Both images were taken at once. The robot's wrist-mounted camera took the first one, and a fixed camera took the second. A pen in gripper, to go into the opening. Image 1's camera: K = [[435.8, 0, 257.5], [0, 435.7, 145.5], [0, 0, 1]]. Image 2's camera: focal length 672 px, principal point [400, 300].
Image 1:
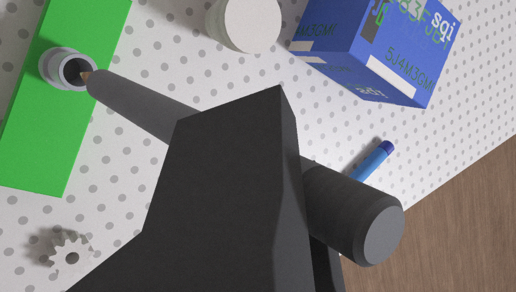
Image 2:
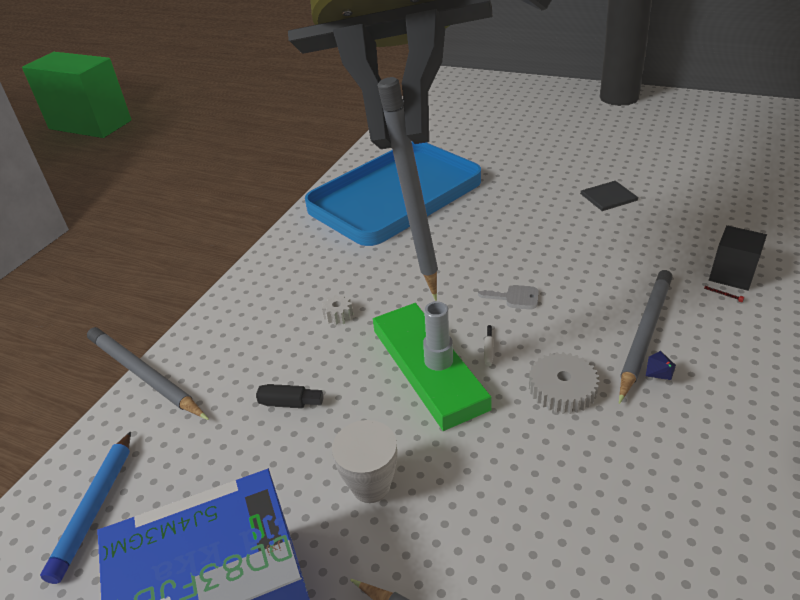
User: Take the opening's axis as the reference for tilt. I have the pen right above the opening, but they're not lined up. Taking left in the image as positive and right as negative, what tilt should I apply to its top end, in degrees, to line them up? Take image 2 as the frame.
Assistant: -7°
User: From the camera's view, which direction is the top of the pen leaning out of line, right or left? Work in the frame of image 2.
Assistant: Left
